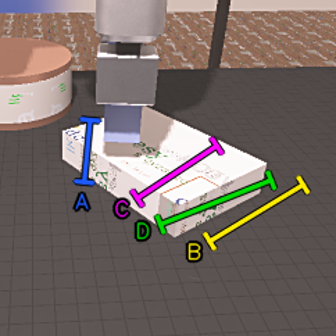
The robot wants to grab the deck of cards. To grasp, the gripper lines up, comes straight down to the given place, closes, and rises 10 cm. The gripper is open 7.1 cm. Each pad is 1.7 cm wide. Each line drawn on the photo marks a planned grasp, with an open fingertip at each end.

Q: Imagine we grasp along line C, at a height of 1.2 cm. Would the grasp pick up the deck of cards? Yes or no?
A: Yes
